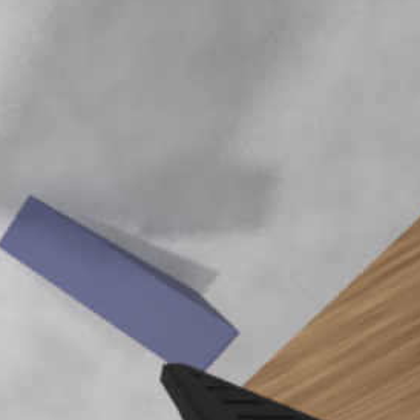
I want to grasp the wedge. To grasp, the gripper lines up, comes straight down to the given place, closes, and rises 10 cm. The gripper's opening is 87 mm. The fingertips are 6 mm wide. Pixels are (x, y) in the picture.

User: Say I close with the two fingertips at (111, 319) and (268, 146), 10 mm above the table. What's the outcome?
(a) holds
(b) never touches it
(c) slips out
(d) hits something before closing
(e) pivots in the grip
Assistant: a
